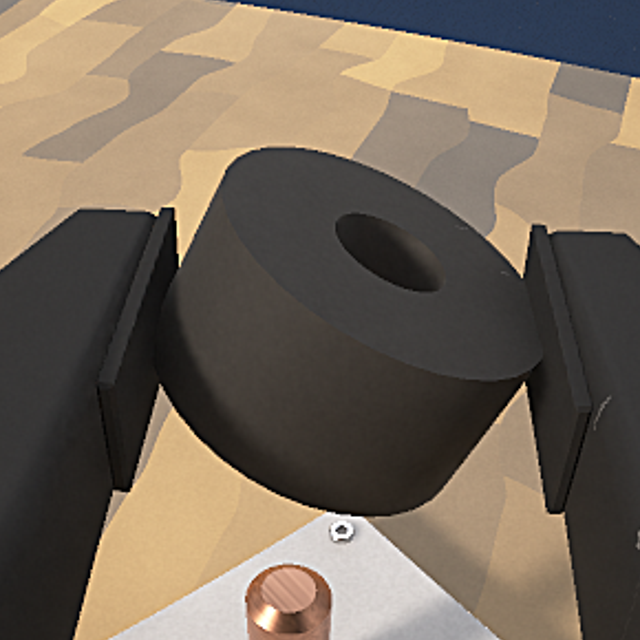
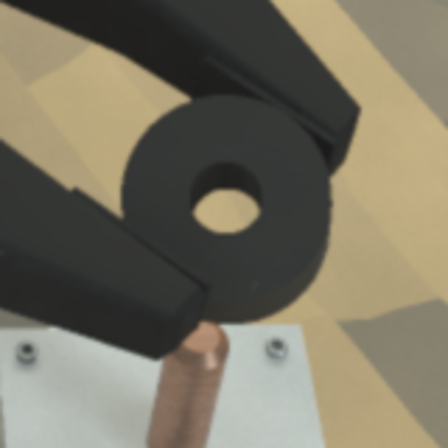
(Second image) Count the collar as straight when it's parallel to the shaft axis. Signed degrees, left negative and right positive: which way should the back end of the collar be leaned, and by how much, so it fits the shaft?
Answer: +4°
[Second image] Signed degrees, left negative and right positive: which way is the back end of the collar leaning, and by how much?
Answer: -4°
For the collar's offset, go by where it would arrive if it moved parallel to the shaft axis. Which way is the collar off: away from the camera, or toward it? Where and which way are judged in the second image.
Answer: toward
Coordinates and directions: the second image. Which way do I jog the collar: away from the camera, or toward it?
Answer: away
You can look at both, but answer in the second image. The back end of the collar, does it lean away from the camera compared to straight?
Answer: No
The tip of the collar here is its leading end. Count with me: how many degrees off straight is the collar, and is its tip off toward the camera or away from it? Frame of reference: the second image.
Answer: 25 degrees, away from the camera.
